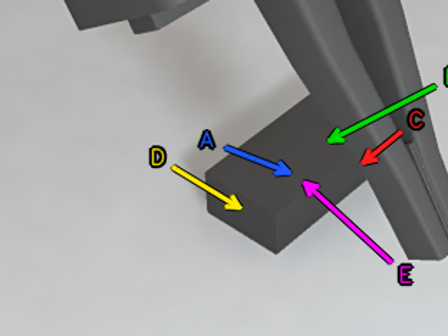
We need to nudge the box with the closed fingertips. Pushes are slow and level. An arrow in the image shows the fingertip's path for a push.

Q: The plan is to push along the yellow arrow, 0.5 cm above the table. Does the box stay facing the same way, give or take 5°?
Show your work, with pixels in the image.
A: The push goes from (173, 167) to (239, 207).
In the image, it goes mostly right.
The center of mass is at (297, 169). Projected to the push's height, it's at (297, 180).
The push's line passes below the center of mass.
Pushing right, below the center of mass, turns it counterclockwise.
Answer: No.
